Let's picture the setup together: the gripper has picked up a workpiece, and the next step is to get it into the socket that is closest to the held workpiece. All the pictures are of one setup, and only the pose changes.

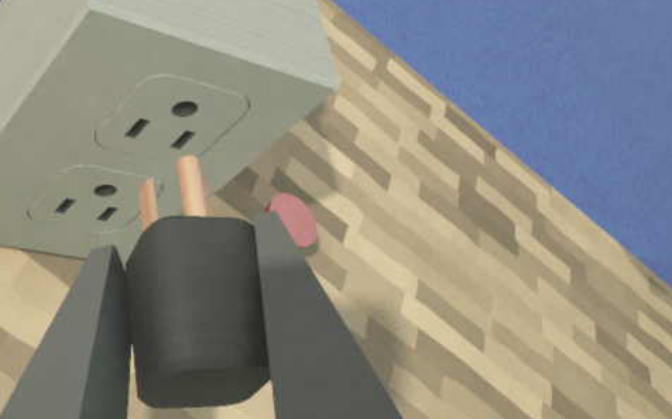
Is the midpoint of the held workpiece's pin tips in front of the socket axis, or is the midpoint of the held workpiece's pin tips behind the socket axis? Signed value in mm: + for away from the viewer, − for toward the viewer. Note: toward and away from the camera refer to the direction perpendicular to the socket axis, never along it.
-3.2

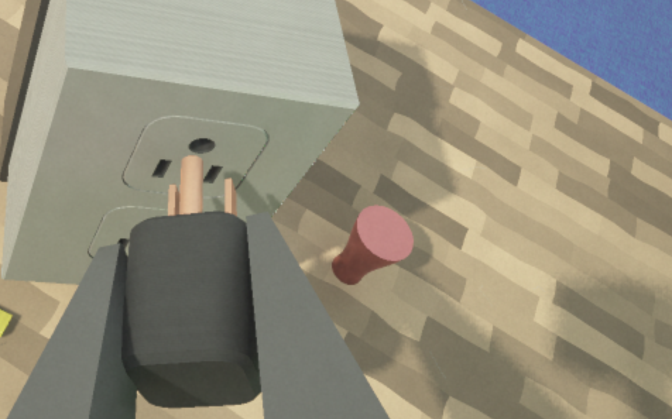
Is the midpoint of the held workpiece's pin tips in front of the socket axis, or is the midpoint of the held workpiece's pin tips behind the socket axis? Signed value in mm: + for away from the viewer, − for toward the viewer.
-6.2

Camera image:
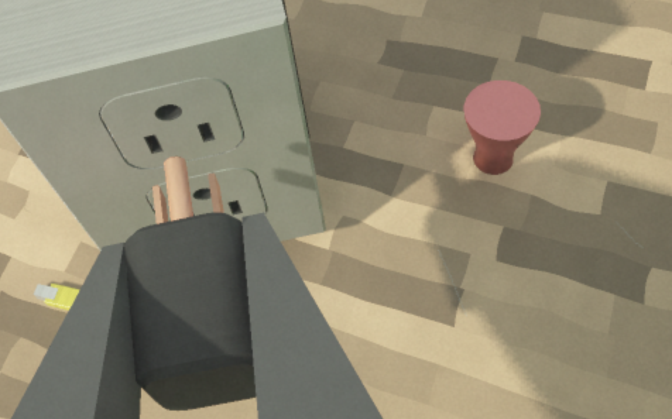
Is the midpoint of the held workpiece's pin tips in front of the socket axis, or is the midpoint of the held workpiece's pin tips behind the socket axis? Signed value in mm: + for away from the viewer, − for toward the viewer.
0.0

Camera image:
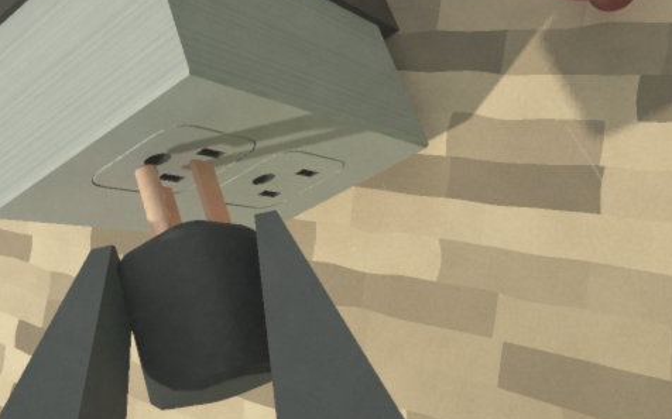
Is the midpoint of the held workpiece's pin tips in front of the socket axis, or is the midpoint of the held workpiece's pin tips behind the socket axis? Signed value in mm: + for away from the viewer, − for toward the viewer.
-3.4
